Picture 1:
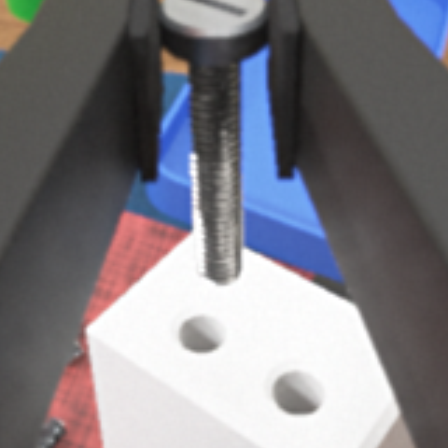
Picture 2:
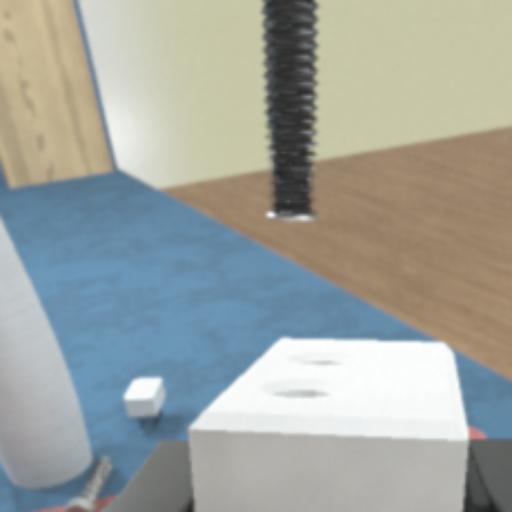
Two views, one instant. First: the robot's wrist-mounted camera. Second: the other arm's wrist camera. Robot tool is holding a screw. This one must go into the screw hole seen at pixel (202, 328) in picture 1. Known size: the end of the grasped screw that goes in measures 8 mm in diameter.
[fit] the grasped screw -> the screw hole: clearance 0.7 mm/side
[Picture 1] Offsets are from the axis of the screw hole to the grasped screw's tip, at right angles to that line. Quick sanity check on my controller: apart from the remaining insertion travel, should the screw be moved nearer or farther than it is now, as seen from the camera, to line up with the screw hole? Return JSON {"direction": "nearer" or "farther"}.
{"direction": "farther"}
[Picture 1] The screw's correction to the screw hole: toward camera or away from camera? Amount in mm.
Away from camera, 7.1 mm.
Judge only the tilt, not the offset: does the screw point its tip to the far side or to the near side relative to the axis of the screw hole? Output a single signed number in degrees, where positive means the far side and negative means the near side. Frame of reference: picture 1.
0
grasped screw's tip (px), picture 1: [219, 270]
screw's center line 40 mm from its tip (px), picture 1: [214, 64]
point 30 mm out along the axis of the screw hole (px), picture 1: [196, 205]
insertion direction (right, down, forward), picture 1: [0.03, 0.85, 0.53]
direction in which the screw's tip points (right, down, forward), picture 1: [0.03, 0.85, 0.52]
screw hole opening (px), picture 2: [321, 358]
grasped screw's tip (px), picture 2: [292, 219]
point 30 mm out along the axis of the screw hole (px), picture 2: [321, 162]
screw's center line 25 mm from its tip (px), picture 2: [290, 18]
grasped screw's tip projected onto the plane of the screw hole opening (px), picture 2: [295, 366]
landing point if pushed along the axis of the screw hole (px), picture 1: [221, 359]
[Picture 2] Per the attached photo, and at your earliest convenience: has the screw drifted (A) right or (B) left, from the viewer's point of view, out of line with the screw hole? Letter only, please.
B
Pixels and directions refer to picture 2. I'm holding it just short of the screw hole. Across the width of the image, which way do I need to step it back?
To the right.
